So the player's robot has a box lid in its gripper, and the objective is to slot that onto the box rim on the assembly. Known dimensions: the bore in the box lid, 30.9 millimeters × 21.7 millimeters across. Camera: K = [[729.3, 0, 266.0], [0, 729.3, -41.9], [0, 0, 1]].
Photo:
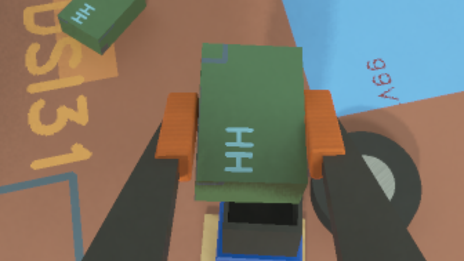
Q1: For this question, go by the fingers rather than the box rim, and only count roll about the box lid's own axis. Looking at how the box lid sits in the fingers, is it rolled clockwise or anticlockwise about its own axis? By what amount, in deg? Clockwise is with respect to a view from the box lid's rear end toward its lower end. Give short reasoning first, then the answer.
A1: Across its lower end, its midline runs from (197, 131) to (296, 135)
Square in the fingers, that would run from (197, 132) to (296, 134)
So it's rolled about 1° clockwise
Final answer: clockwise, 1 degree
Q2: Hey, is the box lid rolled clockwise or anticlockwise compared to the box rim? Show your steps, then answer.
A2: Across its lower end, its midline runs from (197, 131) to (296, 135)
Matched to the box rim, that would run from (197, 129) to (296, 137)
So it's rolled about 3° anticlockwise
Final answer: anticlockwise
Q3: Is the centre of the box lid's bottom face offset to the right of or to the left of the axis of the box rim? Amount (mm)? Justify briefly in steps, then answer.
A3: Lower end at (247, 133), box rim at (264, 174)
Gap along the axis ≈ 25.1 mm
Pushed straight on, it lands at (244, 174)
Its miss has a component of 19.7 px to the left
Scale that way ≈ 3.72 px/mm
Offset = 19.7 / 3.72 = 5.3 mm
Final answer: left, 5.3 mm
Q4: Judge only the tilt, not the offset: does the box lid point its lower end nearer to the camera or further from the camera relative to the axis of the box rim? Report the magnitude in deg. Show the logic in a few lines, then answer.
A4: Lower end at (247, 133)
10 mm back along its center line: (250, 116)
If it were straight, that would be at (248, 114)
The difference has a component of 1.9 px nearer to the camera
At about 3.95 px/mm, that's 1.9 / 3.95 = 0.5 mm
Its rear end leans asin(0.5 / 10) = 3° that way, so its lower end points further from the camera
Final answer: further, 3 degrees
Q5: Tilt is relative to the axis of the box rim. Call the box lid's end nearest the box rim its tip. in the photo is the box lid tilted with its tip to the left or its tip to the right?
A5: left
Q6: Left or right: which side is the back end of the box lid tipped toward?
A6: Right
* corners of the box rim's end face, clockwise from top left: (229, 122), (303, 125), (302, 233), (222, 229)
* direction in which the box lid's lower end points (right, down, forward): [-0.10, 0.58, 0.81]
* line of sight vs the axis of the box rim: 23 degrees
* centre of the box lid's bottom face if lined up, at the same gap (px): (269, 133)
